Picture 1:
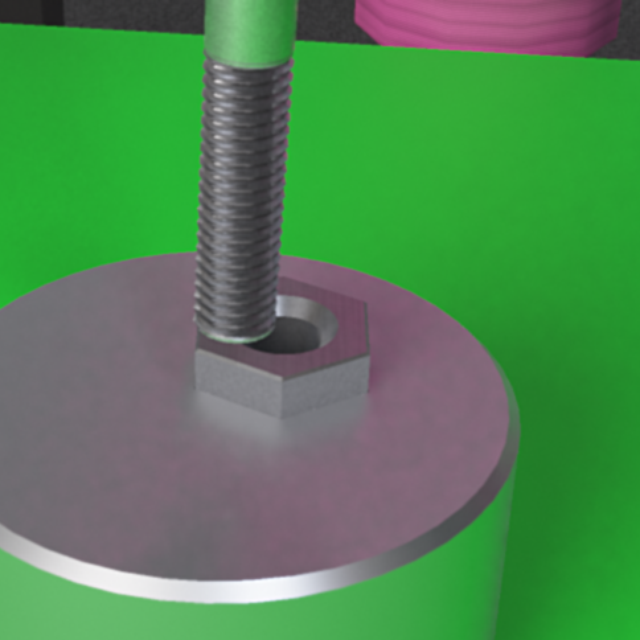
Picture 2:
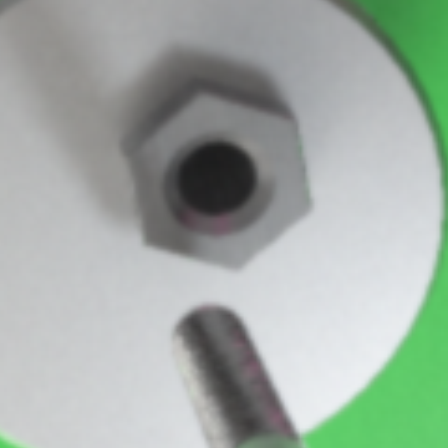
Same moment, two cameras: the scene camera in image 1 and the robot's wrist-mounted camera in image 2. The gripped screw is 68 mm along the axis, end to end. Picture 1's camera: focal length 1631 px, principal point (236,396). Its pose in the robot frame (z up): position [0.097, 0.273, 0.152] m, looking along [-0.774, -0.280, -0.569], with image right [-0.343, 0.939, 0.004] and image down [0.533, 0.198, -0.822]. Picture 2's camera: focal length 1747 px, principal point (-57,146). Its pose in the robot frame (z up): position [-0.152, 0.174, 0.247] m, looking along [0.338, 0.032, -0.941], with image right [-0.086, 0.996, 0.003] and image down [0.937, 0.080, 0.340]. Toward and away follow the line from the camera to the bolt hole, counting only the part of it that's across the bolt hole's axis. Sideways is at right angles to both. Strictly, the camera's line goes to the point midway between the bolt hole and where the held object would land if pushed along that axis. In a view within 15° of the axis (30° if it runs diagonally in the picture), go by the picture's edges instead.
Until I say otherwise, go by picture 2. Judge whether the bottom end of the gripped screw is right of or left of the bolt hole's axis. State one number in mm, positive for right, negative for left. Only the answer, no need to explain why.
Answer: -8.0
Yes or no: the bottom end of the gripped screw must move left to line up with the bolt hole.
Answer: No
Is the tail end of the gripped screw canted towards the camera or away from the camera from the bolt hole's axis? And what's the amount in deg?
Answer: 0°
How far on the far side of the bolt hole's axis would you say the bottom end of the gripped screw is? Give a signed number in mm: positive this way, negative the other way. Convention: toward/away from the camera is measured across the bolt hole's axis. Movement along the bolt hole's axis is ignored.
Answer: 15.0
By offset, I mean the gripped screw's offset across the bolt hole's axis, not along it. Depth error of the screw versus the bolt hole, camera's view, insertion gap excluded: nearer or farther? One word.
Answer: farther
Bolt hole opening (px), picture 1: (282,324)
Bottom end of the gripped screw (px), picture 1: (234,322)
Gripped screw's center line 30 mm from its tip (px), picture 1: (247,88)
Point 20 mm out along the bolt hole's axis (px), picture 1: (286,187)
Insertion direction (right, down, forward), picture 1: [0.00, 0.82, 0.57]
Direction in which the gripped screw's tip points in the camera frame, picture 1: [-0.05, 0.83, 0.56]
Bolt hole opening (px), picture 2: (219,184)
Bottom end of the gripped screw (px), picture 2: (208,338)
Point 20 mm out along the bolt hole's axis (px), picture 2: (245,245)
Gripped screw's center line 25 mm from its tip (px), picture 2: (249,432)
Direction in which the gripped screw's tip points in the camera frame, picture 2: [-0.04, -0.32, 0.95]
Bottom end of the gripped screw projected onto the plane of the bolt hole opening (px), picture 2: (197,304)
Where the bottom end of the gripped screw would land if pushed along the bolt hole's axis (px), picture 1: (234,392)
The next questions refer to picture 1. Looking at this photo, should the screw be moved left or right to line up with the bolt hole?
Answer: It should be moved right.
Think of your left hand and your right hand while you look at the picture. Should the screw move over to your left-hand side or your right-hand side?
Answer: It should move over to the right-hand side.
